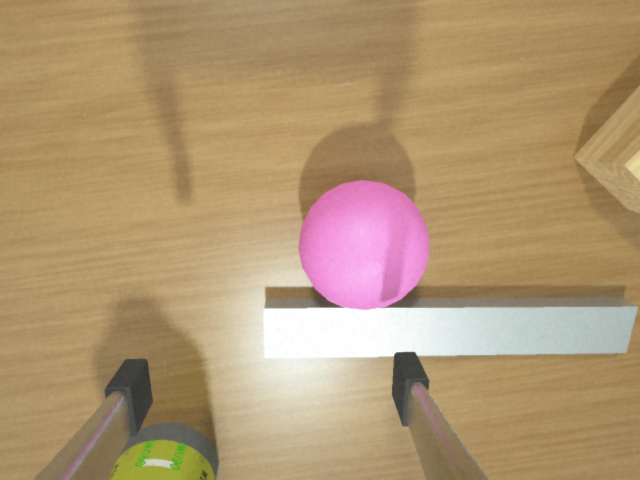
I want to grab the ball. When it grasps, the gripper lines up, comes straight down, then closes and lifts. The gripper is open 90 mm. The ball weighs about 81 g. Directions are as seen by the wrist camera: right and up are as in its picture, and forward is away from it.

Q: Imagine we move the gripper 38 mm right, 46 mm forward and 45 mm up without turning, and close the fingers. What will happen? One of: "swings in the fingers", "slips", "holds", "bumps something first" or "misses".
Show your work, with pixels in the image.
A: Open fingertips: (269, 255) and (455, 252)
Their height above the table: 39 mm
Way in: clear.
The fingers overlap it by 25 mm from their tips.
Width at the pads: 61 mm
Once gripped, the pads press on it about 10° from head-on.
Weight: about 81 g
Center of mass: (363, 245), 3 mm horizontally from the middle of where it's gripped
The pads can hold that.
Answer: holds

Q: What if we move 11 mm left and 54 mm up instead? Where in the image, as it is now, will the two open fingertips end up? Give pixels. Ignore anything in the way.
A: (119, 235) and (362, 232)

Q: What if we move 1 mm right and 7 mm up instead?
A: (153, 361) and (395, 355)

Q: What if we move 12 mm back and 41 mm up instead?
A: (137, 272) and (398, 268)

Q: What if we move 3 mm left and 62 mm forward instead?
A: (193, 340) and (366, 336)
